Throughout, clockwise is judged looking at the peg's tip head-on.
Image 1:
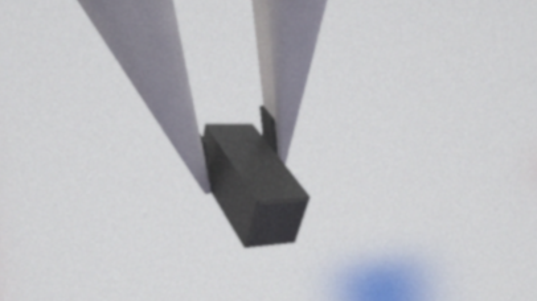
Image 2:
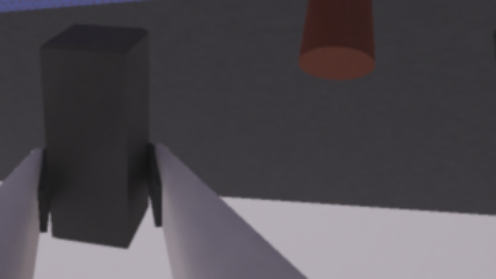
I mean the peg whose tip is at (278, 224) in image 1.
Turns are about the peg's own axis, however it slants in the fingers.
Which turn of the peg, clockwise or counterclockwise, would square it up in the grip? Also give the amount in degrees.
Counterclockwise, 20 degrees
